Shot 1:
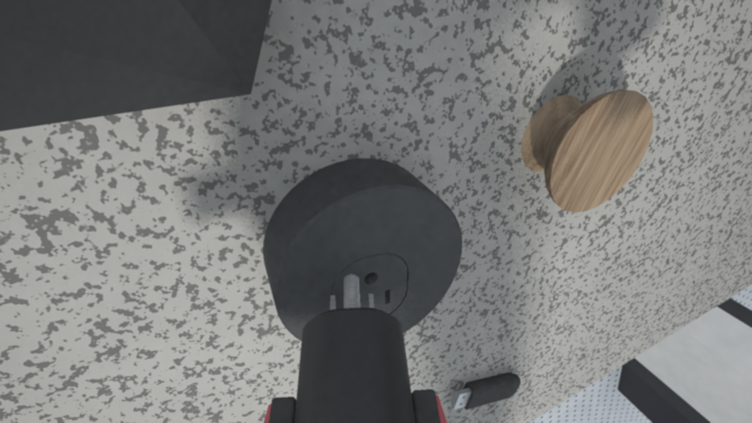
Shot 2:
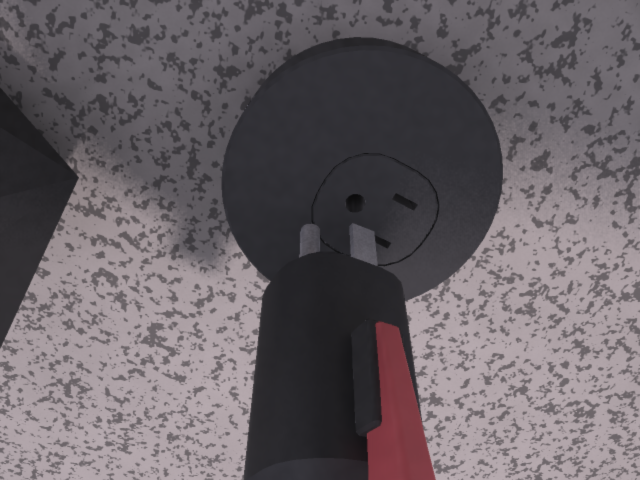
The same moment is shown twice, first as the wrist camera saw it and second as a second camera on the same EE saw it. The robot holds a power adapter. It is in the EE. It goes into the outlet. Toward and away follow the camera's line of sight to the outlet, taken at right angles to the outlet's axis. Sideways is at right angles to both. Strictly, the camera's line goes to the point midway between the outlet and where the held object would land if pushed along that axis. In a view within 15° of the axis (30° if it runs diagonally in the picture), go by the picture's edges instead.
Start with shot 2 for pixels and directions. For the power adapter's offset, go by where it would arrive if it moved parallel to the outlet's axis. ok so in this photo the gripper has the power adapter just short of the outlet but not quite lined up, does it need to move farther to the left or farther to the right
farther to the right
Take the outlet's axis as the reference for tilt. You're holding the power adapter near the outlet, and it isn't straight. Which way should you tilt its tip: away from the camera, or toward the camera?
away
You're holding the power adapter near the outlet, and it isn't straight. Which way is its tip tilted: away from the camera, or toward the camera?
toward
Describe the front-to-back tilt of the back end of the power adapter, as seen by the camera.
Leaning away from the camera
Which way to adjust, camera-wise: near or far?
Near.
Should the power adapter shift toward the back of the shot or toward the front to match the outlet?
Toward the front
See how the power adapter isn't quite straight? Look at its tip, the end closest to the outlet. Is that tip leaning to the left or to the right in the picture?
Right
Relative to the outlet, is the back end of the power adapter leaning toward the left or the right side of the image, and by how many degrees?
Toward the left side, 4 degrees
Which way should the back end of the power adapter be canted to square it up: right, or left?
It should be canted right.
